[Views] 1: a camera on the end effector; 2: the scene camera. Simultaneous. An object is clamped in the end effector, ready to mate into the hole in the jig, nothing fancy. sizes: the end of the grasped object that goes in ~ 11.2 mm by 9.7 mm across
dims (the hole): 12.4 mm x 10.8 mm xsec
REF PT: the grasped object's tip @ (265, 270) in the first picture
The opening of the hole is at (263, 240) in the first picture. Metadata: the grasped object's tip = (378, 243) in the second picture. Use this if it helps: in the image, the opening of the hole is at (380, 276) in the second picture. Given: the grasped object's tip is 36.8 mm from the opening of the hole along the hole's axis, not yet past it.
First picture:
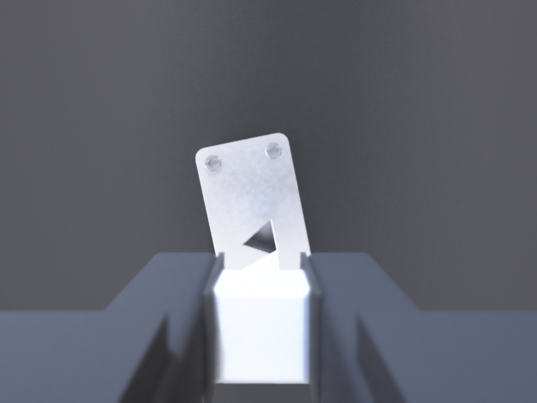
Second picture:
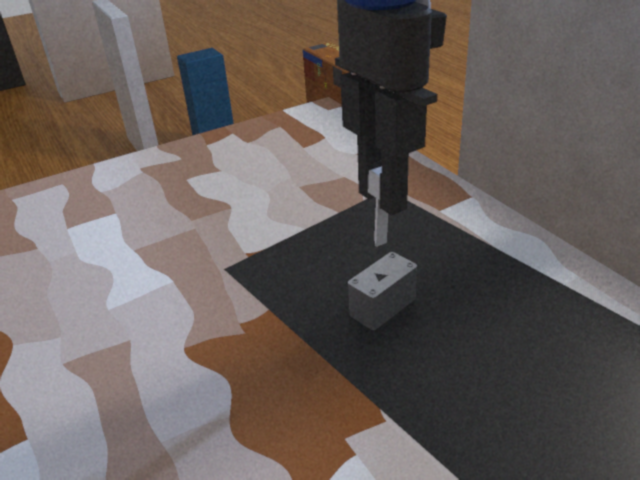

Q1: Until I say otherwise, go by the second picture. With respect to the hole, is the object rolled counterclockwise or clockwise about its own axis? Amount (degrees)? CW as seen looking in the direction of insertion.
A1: 12 degrees clockwise

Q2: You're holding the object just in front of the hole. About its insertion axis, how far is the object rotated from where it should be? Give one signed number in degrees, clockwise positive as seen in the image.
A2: +12°

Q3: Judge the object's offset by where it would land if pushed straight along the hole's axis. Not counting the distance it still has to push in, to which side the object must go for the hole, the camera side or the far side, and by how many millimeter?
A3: To the far side, 1.3 mm.

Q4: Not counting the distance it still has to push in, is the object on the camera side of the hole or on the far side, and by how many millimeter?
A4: On the camera side, 1.3 mm.

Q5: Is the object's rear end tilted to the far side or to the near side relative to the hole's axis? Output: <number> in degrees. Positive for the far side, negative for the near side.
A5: +3

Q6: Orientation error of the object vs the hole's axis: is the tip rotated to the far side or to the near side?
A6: near side

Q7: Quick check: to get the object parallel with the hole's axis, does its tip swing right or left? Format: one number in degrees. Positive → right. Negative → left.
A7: +3

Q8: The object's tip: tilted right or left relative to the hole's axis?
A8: left
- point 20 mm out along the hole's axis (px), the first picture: (263, 252)
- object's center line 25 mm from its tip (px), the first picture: (264, 287)
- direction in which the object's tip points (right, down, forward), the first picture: [0.01, -0.03, 1.00]
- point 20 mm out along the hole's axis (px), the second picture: (380, 258)
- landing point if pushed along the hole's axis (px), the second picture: (379, 277)
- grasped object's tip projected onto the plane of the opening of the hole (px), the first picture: (264, 245)

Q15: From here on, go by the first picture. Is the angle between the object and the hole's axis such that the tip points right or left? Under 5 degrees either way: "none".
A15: none
